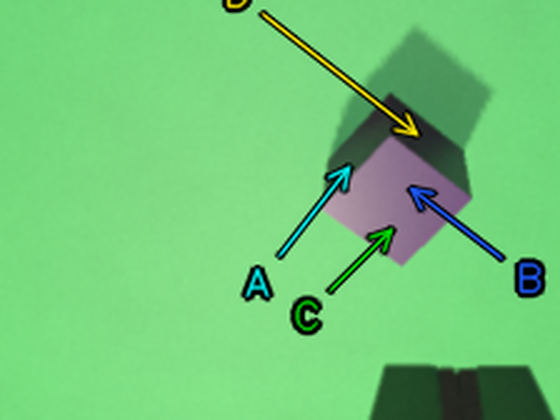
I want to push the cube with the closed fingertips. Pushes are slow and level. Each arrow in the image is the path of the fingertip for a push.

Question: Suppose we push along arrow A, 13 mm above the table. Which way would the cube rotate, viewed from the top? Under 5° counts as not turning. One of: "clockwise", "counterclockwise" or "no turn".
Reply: clockwise
